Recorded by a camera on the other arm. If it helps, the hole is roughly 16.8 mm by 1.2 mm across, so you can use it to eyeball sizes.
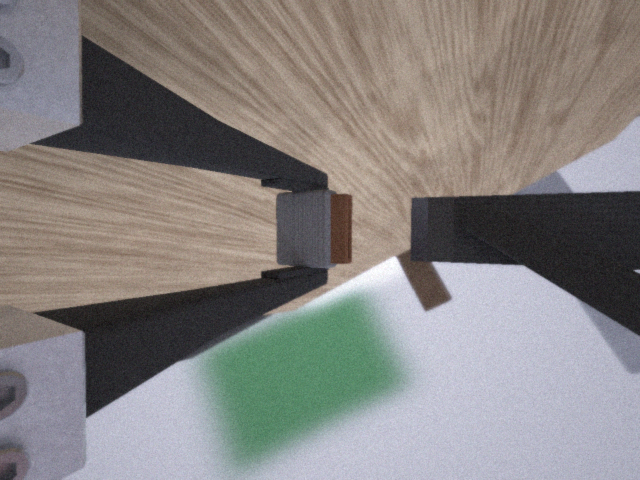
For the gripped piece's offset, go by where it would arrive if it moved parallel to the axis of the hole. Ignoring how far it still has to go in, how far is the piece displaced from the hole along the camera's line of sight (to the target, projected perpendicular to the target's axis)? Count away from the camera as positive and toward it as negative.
-3.3 mm
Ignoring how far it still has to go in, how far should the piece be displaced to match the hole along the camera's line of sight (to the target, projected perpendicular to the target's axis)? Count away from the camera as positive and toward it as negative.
+3.3 mm
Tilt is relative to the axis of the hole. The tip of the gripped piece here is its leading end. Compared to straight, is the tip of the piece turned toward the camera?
Yes
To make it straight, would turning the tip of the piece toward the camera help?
No
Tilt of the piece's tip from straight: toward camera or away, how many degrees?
Toward, 8°
